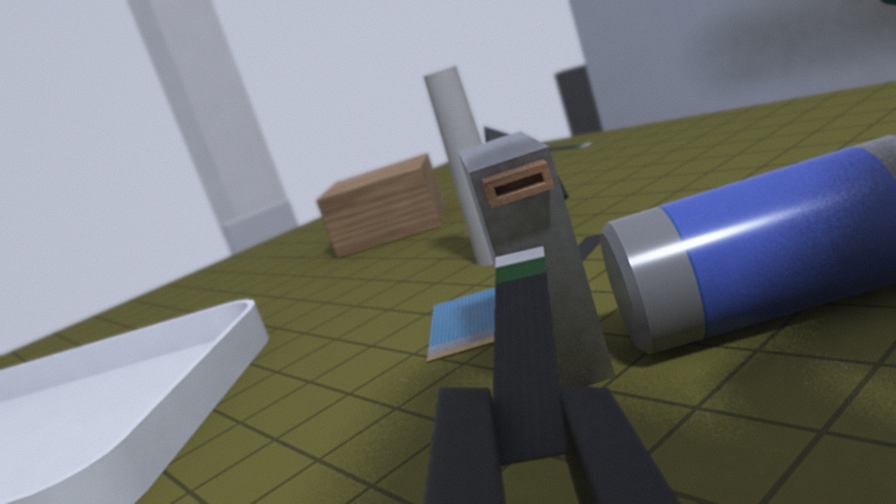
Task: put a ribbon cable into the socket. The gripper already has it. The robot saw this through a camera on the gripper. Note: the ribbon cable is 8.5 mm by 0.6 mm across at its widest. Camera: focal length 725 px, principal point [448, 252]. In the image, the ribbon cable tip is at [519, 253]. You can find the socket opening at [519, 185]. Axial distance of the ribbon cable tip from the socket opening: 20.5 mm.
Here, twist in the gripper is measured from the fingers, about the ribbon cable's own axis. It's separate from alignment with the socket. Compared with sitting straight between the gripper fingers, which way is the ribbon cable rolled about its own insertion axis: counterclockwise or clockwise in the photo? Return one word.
counterclockwise
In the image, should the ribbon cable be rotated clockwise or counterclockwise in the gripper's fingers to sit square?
clockwise
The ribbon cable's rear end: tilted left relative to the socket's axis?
yes
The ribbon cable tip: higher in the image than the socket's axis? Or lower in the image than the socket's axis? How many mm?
lower, 8.9 mm
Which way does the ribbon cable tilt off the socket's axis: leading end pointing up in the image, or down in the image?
up
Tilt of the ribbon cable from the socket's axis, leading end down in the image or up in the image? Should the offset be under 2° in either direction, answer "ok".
up
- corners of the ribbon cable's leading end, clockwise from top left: [495, 257], [543, 246], [543, 249], [496, 260]
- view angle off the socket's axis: 11.4°
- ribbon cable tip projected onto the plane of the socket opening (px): [506, 229]
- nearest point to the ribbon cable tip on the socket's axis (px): [535, 202]
